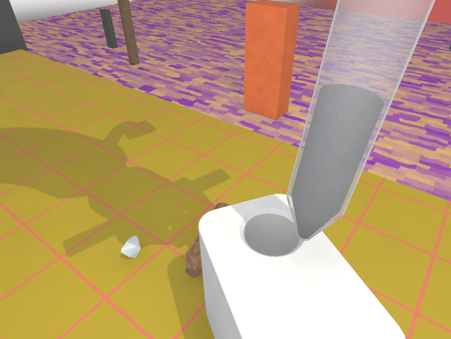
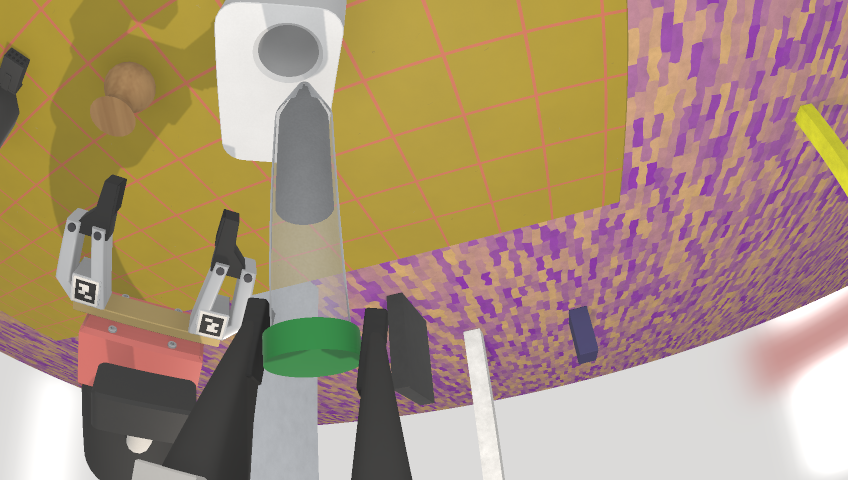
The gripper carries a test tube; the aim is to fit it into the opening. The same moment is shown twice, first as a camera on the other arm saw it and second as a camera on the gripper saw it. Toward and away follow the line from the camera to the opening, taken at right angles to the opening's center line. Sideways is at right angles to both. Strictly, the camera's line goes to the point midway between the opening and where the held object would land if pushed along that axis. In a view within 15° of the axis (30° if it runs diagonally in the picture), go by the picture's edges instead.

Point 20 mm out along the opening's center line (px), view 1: (275, 198)
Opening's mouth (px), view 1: (271, 230)
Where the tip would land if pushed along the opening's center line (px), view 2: (305, 79)
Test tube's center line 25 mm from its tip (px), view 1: (318, 193)
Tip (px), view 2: (304, 86)
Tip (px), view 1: (303, 235)
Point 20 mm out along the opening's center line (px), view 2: (280, 80)
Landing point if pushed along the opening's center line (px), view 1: (302, 244)
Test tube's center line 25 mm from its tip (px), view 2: (303, 125)
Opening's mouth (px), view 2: (287, 54)

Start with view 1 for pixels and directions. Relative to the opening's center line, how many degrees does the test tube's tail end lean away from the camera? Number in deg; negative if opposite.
1

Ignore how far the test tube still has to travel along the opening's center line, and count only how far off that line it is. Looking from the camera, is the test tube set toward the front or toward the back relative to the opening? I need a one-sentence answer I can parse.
It is set toward the front.

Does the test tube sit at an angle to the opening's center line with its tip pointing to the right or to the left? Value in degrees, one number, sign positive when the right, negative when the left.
-5

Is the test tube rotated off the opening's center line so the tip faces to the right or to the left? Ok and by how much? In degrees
Left, 5 deg
